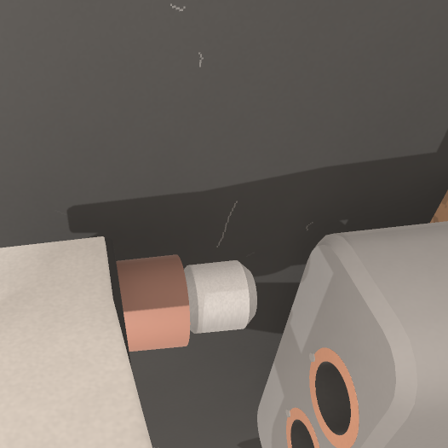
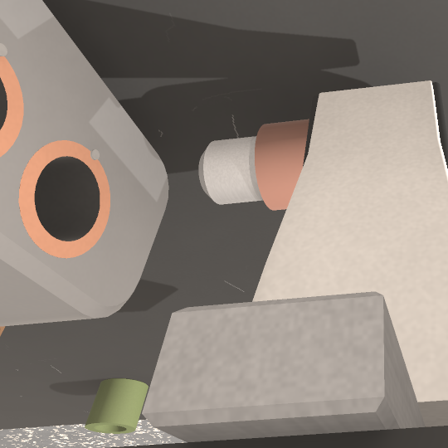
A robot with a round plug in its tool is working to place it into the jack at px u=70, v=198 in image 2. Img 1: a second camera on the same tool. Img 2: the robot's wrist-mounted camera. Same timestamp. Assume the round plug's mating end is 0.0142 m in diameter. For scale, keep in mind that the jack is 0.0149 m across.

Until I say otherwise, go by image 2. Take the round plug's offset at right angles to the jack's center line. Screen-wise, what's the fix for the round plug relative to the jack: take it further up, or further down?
Take it further down on the screen.
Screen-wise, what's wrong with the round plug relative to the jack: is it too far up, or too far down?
It's too far up on the screen.
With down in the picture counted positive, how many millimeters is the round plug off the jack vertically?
-2 mm
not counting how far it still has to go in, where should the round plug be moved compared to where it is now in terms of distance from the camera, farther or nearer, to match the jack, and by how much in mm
nearer, 23 mm
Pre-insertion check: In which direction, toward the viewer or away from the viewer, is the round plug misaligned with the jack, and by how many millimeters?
Away from the viewer, 23 mm
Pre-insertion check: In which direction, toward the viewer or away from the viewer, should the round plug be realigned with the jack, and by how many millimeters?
Toward the viewer, 23 mm
